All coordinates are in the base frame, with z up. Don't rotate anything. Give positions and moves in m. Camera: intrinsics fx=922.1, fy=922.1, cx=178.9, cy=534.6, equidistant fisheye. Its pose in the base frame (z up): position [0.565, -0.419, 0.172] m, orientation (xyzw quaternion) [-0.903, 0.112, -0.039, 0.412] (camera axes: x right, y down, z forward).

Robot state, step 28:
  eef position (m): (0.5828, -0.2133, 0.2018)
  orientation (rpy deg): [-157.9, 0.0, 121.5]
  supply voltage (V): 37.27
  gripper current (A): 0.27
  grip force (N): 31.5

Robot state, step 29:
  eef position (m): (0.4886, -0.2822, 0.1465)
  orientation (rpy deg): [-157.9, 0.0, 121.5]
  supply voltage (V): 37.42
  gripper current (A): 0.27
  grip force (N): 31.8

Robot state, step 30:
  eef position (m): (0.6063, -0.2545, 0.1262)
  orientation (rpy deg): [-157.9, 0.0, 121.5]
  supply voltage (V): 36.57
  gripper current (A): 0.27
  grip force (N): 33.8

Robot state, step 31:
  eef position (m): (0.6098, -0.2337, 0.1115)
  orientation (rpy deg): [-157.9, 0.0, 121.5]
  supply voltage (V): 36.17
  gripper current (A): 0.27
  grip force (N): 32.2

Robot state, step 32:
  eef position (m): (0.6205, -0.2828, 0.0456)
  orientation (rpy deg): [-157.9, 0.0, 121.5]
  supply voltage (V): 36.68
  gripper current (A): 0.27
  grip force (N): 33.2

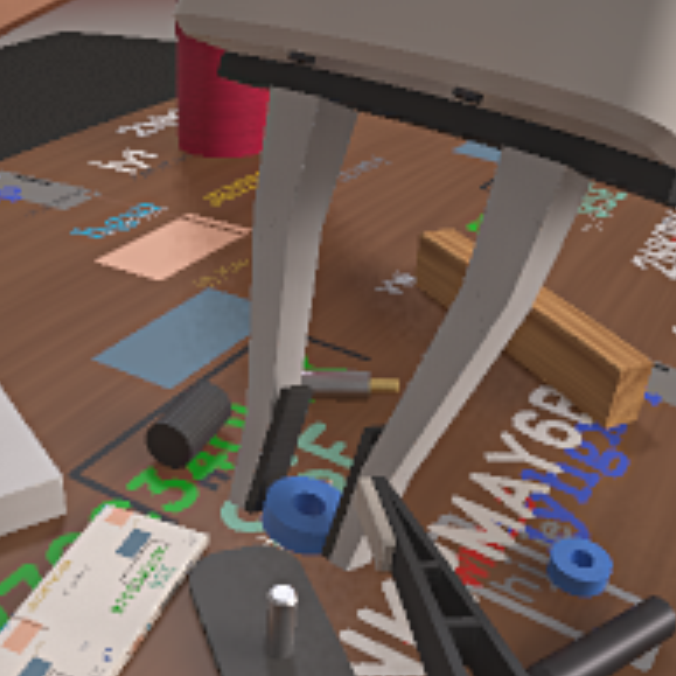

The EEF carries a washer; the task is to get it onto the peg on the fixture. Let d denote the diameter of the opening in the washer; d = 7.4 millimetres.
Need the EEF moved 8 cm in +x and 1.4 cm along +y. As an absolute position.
(0.7005, -0.2688, 0.0456)

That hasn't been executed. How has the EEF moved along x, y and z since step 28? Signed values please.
(0.0377, -0.0695, -0.1562)

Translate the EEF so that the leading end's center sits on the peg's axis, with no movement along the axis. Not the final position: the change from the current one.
(-0.0023, 0.0025, 0.0000)

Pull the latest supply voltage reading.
36.68 V
